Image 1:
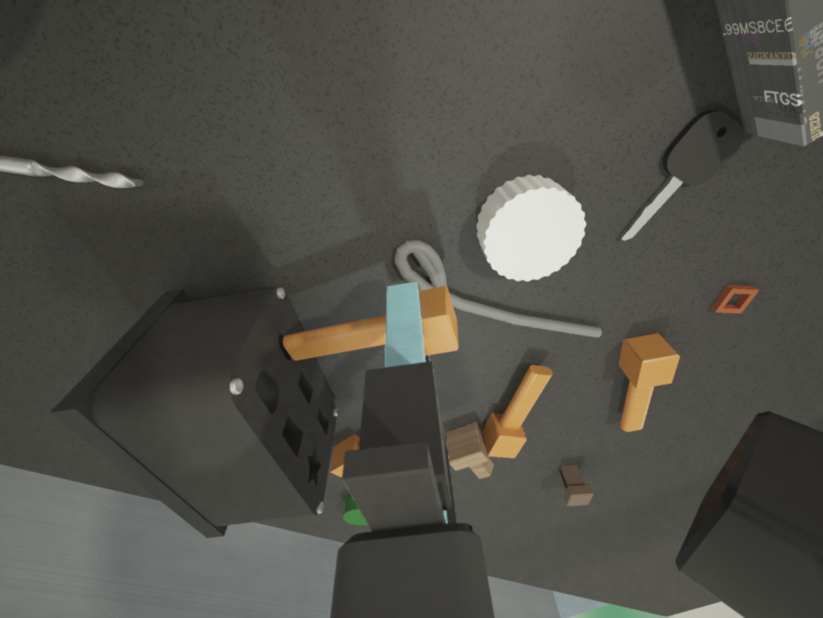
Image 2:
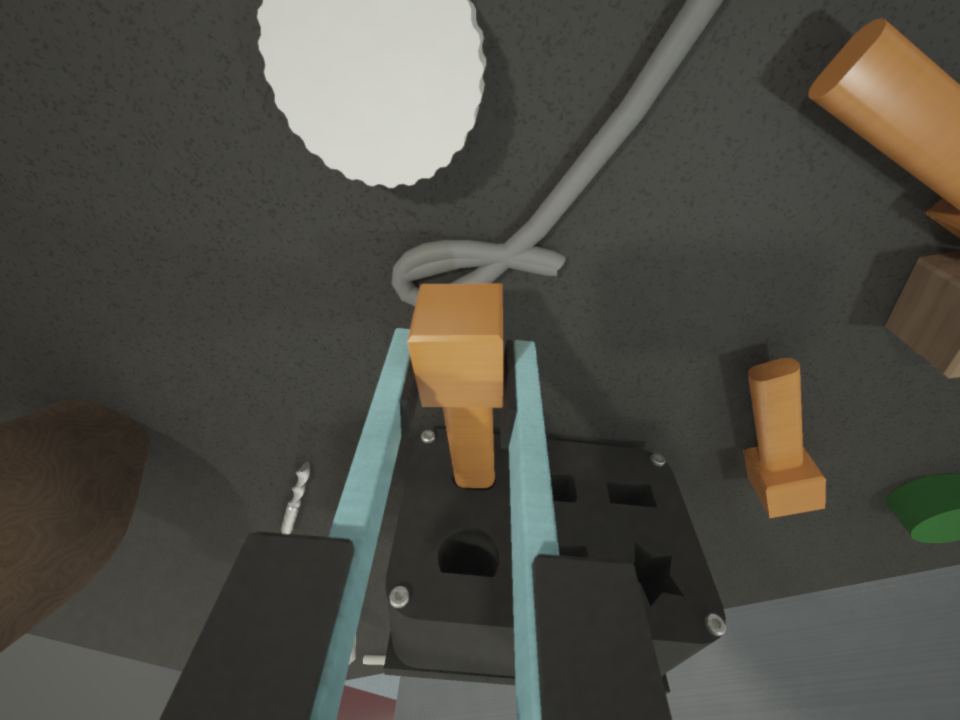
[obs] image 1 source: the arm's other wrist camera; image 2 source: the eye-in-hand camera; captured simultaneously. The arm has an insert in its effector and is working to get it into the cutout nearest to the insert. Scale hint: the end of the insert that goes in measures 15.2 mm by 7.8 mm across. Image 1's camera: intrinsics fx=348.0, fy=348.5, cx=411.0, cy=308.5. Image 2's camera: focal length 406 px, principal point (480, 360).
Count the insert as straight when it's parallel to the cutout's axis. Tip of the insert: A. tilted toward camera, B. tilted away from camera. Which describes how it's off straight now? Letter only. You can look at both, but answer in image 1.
B

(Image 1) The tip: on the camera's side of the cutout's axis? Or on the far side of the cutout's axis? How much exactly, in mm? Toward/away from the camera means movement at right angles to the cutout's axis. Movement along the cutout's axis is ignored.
Camera's side, 2 mm

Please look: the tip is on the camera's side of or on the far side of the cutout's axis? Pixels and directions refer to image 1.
Camera's side

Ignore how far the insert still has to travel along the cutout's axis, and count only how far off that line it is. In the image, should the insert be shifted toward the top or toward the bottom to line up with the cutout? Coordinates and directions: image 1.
Toward the top

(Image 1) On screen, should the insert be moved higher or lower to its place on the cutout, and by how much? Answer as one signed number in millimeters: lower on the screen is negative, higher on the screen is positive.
+2 mm

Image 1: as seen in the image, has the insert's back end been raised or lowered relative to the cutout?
it's been raised.

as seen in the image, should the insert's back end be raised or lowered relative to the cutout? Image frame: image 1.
it should be lowered.

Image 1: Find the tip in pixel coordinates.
(291, 347)

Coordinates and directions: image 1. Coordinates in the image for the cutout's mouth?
(285, 345)

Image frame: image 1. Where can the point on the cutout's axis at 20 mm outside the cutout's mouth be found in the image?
(323, 339)

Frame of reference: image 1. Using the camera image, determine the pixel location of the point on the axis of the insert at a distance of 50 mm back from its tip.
(383, 330)

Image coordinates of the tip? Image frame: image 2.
(474, 478)

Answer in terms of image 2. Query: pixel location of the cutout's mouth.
(473, 478)

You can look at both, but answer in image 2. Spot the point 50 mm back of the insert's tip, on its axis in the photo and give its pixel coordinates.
(466, 396)

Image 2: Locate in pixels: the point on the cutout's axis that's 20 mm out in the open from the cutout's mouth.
(478, 447)

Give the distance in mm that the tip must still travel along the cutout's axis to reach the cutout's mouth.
4 mm

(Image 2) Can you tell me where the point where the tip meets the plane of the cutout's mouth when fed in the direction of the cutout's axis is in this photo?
(473, 483)

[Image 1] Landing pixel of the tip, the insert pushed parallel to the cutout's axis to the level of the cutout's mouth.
(284, 348)

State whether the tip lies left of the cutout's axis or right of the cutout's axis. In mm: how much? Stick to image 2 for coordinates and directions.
0 mm
